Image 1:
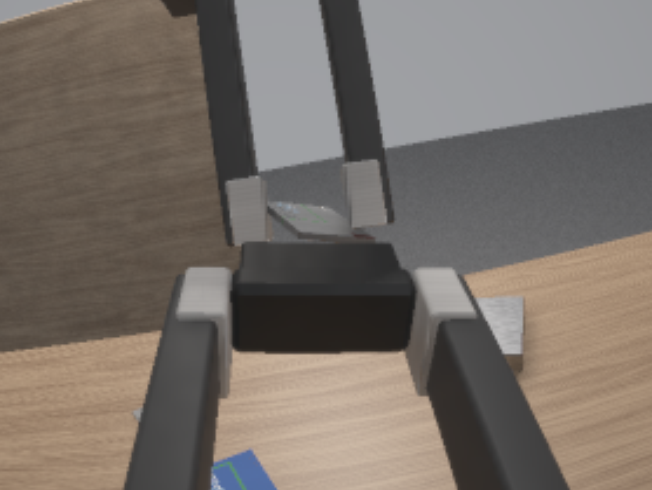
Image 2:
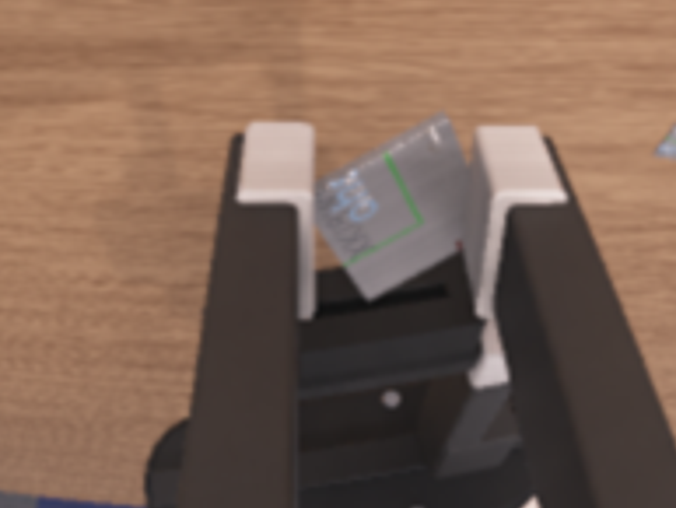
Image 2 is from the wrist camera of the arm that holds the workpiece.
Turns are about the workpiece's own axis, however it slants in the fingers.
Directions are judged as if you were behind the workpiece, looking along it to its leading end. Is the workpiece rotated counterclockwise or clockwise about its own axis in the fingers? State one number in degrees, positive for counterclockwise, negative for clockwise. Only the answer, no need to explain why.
22
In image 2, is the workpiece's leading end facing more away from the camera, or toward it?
Away
